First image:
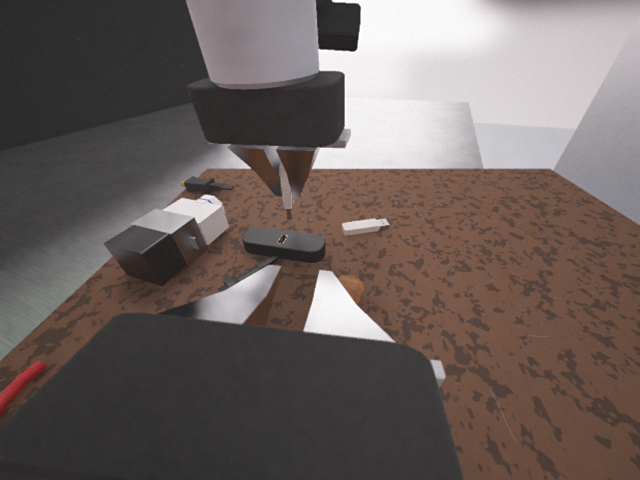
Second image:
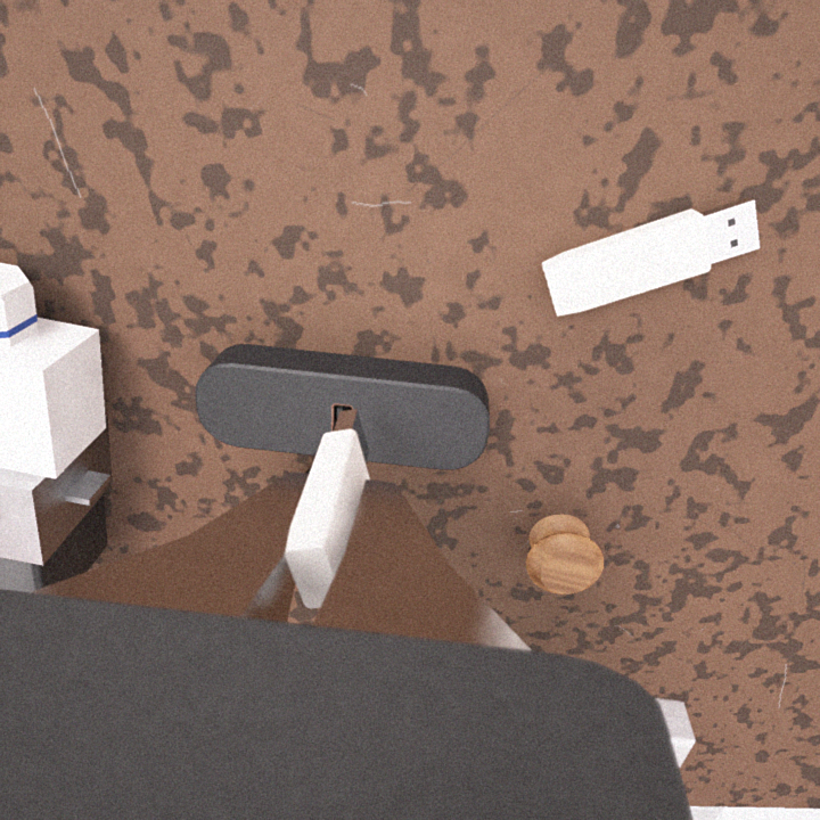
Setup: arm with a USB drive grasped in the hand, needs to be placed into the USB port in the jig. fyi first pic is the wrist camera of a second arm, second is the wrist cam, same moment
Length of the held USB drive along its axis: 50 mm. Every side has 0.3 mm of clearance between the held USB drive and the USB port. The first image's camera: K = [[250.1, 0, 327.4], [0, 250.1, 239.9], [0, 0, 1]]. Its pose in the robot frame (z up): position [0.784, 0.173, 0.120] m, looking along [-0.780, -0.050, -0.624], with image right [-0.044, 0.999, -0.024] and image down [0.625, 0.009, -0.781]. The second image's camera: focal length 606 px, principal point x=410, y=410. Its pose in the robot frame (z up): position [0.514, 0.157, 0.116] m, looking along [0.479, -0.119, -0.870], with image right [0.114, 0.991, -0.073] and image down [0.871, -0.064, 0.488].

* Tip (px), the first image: x=290, y=216
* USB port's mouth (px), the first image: x=282, y=239
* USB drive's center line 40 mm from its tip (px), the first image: x=285, y=176
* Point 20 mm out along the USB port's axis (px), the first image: x=279, y=222
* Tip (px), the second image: x=354, y=431
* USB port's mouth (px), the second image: x=341, y=424
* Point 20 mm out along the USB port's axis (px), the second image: x=328, y=465
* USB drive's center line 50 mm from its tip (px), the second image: x=314, y=578
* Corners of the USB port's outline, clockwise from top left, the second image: x=333, y=404, x=351, y=406, x=350, y=444, x=332, y=442
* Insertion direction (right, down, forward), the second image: [0.07, -0.49, 0.87]
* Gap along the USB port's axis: 19.9 mm
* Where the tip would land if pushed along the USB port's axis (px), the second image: x=365, y=393
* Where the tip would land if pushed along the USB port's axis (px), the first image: x=292, y=233

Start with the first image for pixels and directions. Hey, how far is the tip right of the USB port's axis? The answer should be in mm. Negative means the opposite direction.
+10.4

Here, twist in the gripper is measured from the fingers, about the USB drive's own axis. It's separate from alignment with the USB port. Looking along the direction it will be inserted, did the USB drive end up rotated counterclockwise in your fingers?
Yes

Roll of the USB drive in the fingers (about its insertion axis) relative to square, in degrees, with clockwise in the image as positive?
-16°

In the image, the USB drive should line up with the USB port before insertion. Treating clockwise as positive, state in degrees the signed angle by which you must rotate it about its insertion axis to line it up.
+17°

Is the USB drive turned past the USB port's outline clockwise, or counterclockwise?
counterclockwise

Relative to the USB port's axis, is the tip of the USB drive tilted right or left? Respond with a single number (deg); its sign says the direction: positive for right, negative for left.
-1

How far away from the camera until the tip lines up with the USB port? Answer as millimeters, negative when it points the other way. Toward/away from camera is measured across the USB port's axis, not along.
-7.0

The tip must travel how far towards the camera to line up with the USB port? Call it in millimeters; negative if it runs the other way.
+7.0

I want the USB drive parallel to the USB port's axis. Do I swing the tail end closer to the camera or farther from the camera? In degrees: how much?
Closer, 1°

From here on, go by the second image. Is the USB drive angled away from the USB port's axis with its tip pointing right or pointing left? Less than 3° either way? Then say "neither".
neither
